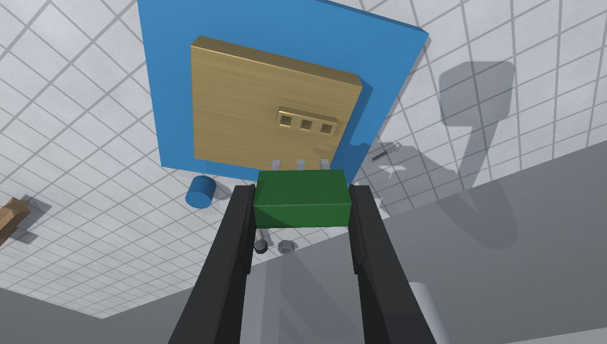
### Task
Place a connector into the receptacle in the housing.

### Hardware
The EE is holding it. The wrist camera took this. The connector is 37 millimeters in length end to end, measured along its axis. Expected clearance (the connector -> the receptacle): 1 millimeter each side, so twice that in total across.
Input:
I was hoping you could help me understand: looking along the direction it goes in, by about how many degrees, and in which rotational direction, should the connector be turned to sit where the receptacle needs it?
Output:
14° clockwise
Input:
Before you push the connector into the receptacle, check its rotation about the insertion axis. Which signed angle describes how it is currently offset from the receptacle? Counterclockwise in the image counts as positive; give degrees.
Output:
+14°
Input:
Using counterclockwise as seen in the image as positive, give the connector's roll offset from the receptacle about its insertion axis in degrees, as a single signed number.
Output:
14
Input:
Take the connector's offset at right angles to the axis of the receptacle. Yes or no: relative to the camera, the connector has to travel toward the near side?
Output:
Yes
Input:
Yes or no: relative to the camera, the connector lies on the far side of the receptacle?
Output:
Yes
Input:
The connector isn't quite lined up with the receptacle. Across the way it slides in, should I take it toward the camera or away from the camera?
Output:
toward
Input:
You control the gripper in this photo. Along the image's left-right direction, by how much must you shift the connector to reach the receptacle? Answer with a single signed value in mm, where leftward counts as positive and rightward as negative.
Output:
-4.1 mm
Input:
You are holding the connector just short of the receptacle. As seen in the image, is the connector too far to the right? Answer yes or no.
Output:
No
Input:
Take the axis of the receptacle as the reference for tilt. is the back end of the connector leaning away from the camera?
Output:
no
